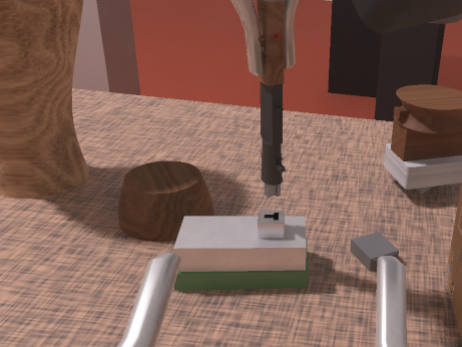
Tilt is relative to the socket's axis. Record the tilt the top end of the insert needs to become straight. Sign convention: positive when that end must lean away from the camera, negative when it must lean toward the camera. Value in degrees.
3.4°

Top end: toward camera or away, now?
toward

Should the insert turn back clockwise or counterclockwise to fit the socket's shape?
clockwise

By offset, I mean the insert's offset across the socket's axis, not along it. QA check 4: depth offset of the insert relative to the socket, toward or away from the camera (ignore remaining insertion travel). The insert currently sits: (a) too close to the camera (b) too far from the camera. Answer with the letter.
b

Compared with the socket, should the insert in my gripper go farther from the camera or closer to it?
It should go closer to the camera.
